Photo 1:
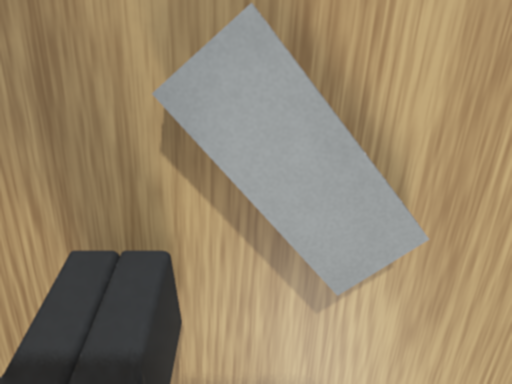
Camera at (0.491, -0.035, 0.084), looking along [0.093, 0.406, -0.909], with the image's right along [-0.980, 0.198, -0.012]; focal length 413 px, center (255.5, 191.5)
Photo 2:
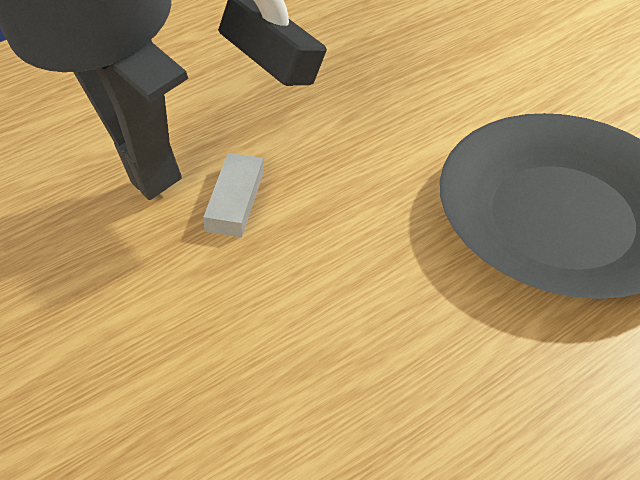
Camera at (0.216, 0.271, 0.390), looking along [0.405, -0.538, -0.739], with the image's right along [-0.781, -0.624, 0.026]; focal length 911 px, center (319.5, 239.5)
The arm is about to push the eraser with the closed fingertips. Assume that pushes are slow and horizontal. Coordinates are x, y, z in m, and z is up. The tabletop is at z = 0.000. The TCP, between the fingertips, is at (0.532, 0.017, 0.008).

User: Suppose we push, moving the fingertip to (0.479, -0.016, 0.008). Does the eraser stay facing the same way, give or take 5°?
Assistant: No

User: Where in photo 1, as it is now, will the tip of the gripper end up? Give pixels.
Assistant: (343, 99)

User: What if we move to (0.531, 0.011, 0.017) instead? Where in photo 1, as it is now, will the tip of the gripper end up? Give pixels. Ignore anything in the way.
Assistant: (109, 291)

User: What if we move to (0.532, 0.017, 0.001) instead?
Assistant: (137, 272)

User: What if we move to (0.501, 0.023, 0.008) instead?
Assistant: (268, 289)
